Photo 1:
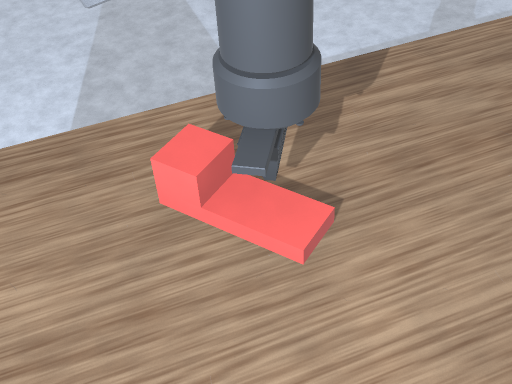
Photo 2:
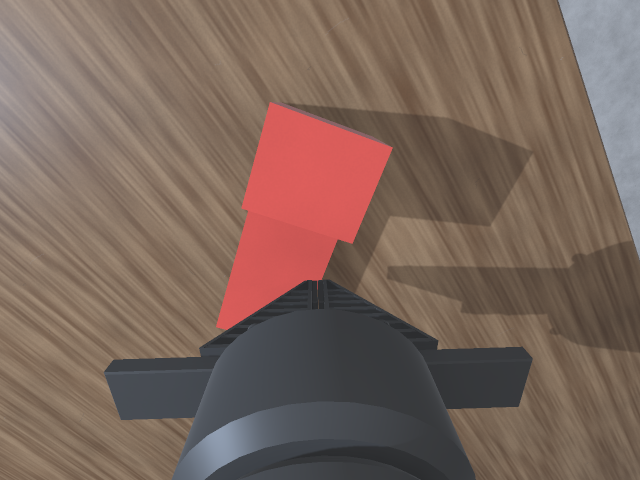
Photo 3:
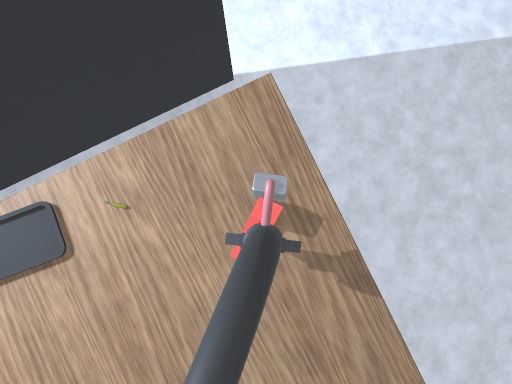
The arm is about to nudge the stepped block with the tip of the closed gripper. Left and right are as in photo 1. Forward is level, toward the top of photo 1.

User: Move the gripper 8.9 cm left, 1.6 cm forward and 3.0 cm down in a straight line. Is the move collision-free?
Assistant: No
